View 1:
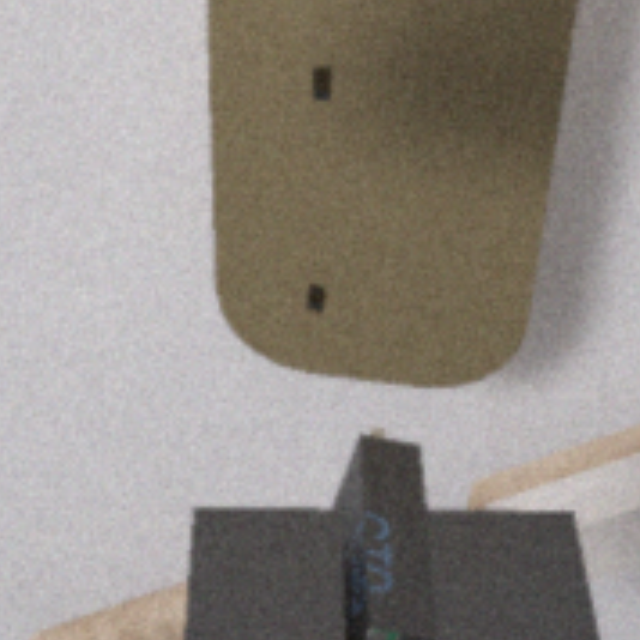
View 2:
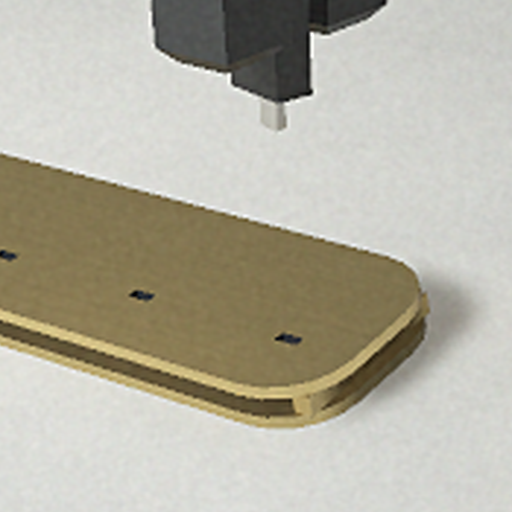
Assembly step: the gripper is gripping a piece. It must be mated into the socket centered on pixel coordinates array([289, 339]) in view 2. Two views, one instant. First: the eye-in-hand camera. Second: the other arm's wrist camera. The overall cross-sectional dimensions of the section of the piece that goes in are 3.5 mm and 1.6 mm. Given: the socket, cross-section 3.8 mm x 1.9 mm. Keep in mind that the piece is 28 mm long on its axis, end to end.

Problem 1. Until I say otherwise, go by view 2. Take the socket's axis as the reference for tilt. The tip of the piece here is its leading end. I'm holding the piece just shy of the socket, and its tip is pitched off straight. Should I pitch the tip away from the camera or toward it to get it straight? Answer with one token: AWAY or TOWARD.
AWAY

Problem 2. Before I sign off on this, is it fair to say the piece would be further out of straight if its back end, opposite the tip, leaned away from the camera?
Yes

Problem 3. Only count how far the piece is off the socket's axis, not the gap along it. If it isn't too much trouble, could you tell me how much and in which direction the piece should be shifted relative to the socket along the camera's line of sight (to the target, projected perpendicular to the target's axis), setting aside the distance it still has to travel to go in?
10.3 mm toward the camera

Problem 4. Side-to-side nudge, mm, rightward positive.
-4.0 mm

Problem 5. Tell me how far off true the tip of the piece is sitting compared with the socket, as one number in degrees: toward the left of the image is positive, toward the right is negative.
8°

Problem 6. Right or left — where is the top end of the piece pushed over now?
It is pushed over to the right.

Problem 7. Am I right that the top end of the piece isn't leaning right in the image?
No
